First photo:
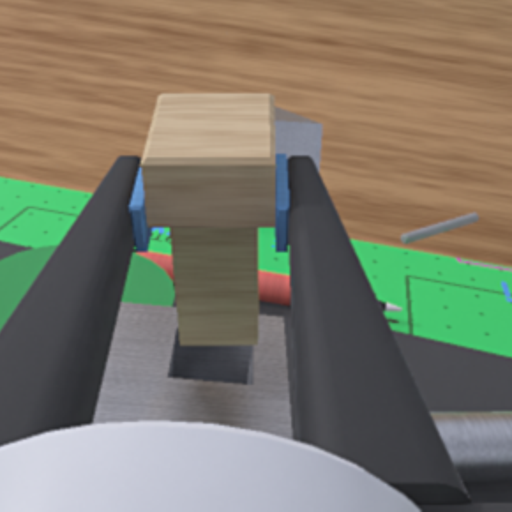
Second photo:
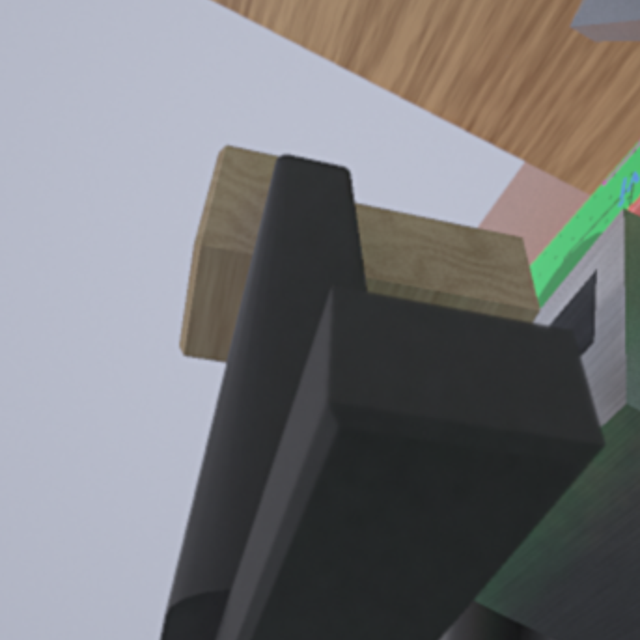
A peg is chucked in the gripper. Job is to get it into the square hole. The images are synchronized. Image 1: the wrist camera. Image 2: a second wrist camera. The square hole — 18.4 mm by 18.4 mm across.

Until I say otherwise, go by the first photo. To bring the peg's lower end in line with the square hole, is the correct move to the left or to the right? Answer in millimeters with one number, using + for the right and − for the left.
-1

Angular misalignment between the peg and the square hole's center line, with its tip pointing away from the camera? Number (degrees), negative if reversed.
+17

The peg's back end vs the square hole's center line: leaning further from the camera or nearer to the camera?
Nearer

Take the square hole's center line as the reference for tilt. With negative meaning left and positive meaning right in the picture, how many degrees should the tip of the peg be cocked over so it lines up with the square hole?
-6°

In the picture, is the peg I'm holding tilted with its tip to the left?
No

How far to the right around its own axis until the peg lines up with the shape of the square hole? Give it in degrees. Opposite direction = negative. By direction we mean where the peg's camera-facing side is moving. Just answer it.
0

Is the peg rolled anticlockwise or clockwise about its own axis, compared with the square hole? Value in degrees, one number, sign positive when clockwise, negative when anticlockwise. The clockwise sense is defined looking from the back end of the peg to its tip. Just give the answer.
0

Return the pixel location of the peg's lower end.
(221, 314)

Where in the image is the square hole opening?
(212, 354)

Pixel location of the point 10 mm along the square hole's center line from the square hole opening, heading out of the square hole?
(217, 315)

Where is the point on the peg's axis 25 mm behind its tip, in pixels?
(217, 229)

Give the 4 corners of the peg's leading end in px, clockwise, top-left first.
(187, 286), (258, 286), (258, 345), (180, 345)

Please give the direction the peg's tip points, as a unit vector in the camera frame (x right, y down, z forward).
[0.00, 0.86, 0.50]

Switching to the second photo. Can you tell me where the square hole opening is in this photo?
(564, 338)

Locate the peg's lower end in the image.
(510, 307)

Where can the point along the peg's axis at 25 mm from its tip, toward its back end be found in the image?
(363, 279)

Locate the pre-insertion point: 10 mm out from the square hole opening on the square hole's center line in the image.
(511, 311)

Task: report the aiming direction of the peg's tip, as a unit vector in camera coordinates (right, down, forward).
[0.96, 0.19, 0.18]

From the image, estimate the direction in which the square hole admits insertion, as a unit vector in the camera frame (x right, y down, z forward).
[0.89, 0.45, 0.03]

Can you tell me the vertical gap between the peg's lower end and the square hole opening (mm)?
11

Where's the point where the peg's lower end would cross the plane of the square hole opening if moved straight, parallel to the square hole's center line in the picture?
(567, 335)

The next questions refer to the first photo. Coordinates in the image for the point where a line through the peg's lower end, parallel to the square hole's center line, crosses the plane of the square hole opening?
(216, 355)
